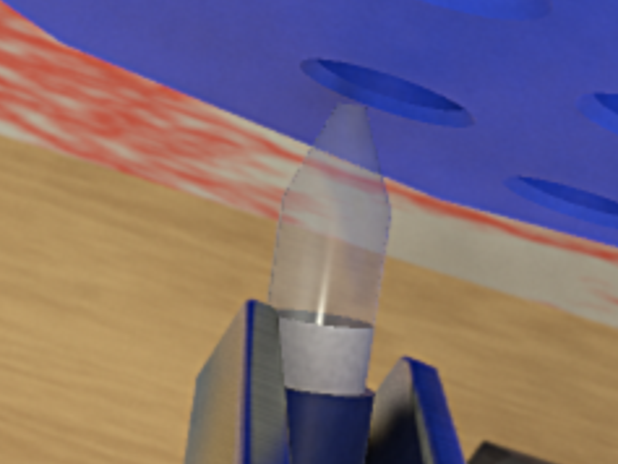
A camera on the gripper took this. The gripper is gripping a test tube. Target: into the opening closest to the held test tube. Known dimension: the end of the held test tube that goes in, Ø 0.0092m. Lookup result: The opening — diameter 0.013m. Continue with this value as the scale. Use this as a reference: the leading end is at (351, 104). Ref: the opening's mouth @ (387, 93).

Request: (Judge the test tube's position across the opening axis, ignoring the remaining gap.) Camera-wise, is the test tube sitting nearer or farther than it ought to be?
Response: farther
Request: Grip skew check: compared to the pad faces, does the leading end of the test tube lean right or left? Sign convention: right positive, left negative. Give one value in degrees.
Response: -13.4
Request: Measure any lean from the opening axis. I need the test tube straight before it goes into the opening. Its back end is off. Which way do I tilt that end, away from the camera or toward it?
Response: Toward the camera.
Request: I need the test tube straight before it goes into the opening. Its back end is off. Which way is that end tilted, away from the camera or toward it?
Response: Away from the camera.
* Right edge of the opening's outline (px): (462, 119)
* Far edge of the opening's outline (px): (381, 108)
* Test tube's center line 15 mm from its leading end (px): (325, 284)
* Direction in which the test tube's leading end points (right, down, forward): [0.14, -0.98, -0.14]
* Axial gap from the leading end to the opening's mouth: 0.0014 m
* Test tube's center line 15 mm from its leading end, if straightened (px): (292, 276)
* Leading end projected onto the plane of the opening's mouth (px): (357, 89)
